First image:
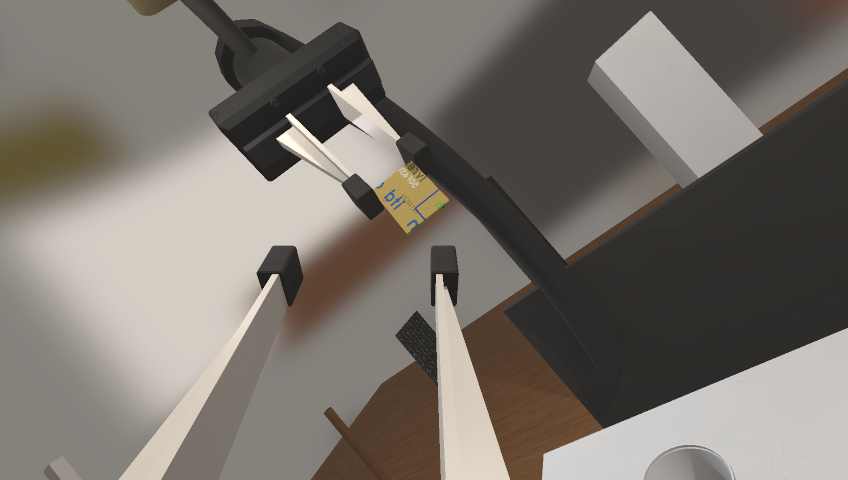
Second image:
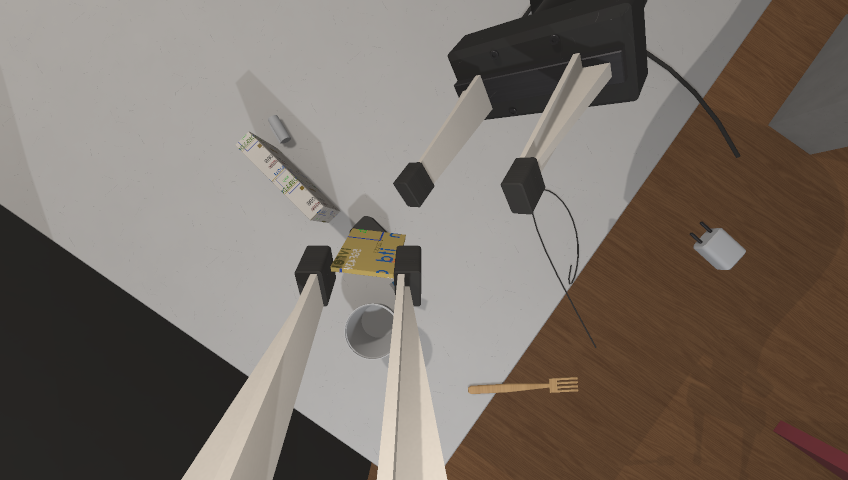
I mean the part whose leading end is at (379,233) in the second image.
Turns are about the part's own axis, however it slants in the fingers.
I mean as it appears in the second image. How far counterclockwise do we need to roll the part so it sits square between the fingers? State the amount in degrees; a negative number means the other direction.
5.0
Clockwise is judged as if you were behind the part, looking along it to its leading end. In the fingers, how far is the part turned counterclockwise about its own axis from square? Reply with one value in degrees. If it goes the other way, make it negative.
-5.0
